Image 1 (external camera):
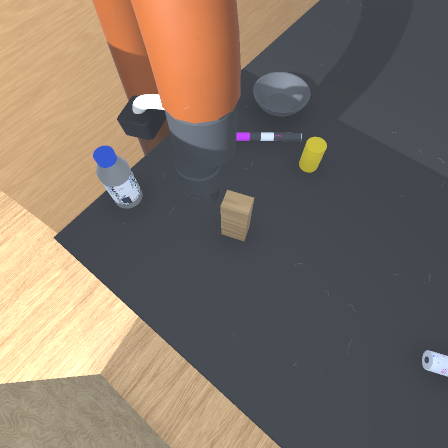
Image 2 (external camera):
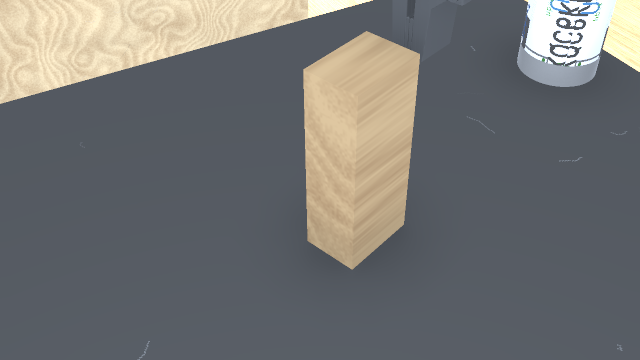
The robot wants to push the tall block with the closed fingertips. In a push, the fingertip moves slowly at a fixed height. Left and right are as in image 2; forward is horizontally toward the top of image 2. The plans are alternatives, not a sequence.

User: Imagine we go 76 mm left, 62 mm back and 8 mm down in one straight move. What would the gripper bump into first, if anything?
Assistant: The tall block

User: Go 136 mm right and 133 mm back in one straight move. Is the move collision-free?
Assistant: Yes

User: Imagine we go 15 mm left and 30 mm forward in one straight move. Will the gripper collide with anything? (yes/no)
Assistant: no

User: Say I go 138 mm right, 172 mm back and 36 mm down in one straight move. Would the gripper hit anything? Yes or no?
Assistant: No
